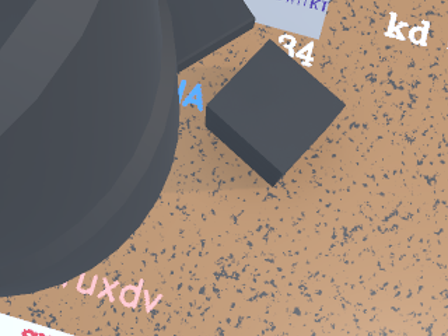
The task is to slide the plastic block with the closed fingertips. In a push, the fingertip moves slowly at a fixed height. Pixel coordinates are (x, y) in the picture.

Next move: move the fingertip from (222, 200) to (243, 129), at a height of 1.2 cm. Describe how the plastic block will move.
It slides, and turns clockwise by about 20° (seen from above).
